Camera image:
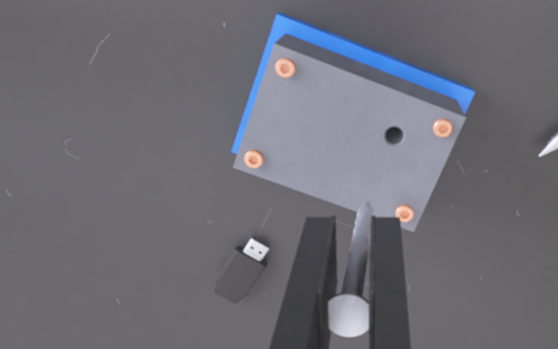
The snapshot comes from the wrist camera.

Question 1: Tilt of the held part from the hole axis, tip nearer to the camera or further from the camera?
nearer
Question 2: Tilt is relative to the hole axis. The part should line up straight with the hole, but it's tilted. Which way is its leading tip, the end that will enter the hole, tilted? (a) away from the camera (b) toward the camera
b
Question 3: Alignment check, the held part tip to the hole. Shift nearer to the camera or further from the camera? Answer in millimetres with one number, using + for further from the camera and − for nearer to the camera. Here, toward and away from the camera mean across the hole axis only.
-19.1
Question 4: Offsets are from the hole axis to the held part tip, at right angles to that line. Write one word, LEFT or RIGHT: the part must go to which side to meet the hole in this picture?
RIGHT
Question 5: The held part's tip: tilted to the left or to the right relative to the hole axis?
right
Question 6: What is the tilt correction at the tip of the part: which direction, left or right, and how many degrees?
Left, 3°
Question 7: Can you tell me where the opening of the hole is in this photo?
(394, 136)
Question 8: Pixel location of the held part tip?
(367, 201)
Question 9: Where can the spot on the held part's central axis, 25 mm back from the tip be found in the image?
(360, 241)
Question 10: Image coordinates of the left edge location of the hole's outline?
(385, 136)
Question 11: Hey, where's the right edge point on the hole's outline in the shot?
(403, 135)
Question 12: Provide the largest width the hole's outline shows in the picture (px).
18 px
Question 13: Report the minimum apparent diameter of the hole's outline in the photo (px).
17 px
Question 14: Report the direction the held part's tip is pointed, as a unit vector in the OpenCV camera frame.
[0.06, -0.36, 0.93]
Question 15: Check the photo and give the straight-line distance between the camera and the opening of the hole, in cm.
18.7 cm
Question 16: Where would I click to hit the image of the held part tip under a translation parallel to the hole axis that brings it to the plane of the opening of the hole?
(368, 192)
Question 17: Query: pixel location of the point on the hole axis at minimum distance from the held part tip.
(394, 143)
